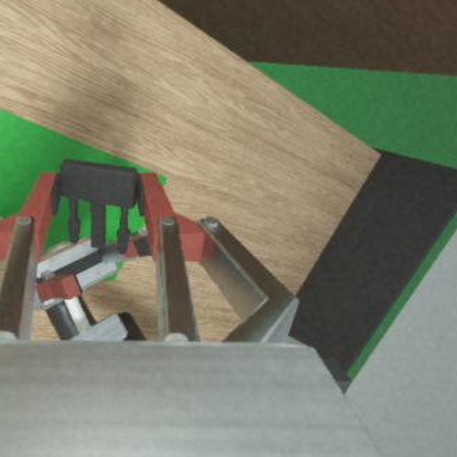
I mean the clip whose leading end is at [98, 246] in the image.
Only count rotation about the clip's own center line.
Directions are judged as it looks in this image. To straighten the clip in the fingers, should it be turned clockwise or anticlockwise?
Anticlockwise

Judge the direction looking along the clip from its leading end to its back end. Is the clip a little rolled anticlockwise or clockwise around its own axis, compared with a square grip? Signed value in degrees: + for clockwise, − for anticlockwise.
-18

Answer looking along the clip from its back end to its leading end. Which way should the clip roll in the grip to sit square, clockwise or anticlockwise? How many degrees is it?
Anticlockwise, 18°
